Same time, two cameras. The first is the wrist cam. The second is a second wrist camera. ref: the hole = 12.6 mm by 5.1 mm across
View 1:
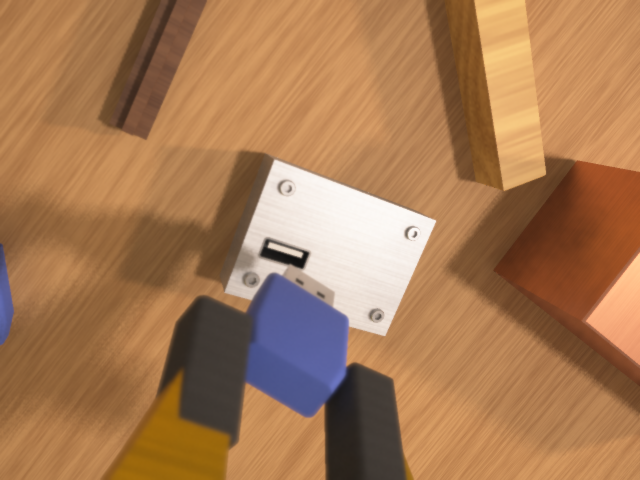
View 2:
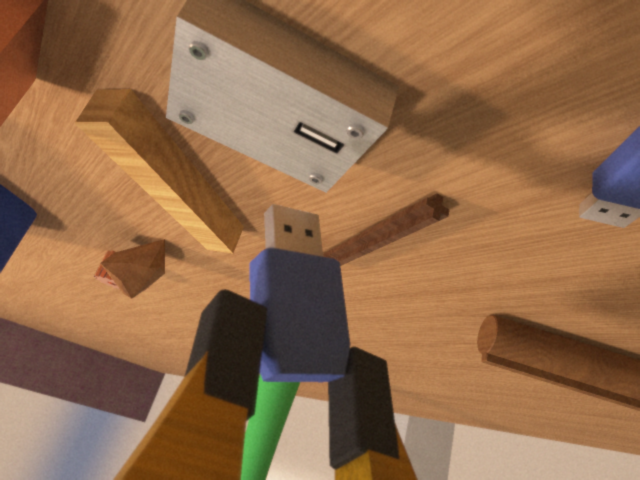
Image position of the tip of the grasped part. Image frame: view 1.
(307, 285)
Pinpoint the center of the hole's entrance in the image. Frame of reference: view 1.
(285, 254)
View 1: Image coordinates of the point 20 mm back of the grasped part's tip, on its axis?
(295, 329)
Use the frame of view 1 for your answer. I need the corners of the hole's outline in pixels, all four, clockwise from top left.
(266, 238), (310, 252), (303, 269), (259, 256)
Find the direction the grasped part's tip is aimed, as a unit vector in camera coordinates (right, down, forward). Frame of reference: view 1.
[0.10, -0.32, 0.94]
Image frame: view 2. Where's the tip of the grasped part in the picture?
(291, 213)
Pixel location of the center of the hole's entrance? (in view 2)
(319, 138)
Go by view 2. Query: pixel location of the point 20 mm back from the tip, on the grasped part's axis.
(298, 296)
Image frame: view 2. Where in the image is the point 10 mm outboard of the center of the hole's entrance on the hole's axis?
(307, 170)
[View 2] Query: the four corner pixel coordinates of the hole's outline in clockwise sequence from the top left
(299, 121), (345, 144), (337, 154), (293, 132)
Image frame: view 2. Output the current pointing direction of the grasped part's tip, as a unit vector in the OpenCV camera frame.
[-0.10, -0.88, 0.46]
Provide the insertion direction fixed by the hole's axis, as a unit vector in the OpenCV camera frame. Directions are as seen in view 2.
[0.27, -0.87, 0.42]
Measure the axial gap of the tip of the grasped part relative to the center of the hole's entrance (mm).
22
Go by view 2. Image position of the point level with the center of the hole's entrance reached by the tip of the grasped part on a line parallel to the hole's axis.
(318, 137)
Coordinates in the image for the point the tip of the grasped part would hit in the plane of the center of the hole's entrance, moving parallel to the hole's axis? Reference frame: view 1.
(285, 254)
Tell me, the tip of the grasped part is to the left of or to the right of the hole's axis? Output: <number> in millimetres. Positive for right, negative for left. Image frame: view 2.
0
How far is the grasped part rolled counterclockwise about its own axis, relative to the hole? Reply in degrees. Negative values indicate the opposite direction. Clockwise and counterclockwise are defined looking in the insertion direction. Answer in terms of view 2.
-9.6
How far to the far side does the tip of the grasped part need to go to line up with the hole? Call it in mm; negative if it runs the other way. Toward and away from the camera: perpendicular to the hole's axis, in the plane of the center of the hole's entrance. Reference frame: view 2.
0
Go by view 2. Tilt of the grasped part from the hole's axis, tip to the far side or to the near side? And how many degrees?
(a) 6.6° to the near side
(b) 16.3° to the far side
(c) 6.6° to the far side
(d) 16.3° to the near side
c
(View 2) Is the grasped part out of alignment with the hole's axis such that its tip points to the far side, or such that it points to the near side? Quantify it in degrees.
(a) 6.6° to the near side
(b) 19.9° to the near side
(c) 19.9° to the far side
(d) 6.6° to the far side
d
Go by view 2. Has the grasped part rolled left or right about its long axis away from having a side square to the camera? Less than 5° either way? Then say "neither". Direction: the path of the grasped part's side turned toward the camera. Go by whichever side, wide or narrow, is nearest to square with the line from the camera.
right
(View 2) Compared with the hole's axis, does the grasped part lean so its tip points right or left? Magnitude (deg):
20.2° left
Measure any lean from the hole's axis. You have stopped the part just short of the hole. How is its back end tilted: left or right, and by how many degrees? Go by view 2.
Right, 20.2°
